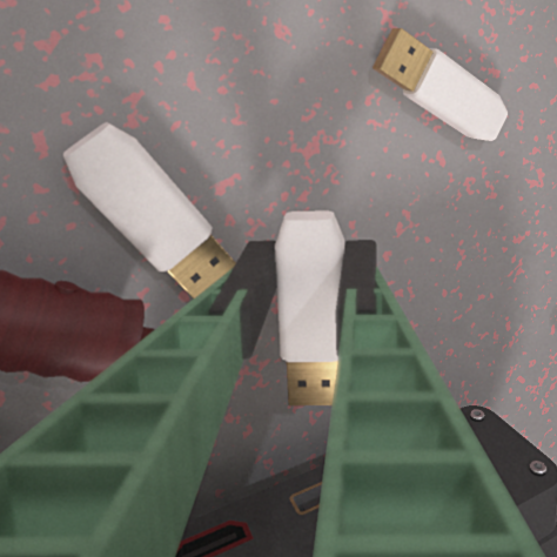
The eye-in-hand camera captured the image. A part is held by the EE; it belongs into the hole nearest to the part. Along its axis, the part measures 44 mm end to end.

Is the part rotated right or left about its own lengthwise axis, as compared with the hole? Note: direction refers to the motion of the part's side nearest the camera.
Left

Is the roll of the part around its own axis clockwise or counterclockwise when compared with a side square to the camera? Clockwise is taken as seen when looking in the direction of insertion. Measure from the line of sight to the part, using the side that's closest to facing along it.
Clockwise

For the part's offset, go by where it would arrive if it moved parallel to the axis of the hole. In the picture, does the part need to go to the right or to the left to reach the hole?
It needs to go to the right.

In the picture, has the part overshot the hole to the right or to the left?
It has overshot to the left.

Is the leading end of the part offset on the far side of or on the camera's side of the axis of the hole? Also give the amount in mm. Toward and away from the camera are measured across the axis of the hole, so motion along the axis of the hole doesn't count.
Far side, 1.7 mm

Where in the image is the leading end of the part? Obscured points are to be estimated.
(315,399)

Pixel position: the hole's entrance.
(321,494)

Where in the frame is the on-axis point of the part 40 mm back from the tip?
(309,233)

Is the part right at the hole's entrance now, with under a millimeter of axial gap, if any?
No

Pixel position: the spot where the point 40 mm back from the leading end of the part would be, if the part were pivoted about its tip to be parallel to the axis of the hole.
(310,233)

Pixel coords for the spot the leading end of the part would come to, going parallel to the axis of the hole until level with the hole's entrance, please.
(318,488)
